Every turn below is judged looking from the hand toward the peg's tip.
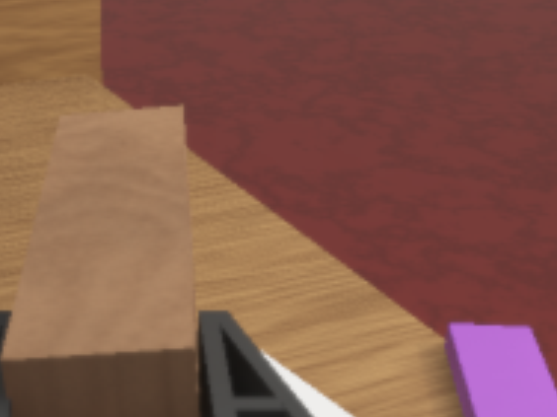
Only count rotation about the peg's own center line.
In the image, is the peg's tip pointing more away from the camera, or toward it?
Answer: Away

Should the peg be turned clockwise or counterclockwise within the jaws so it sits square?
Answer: Clockwise
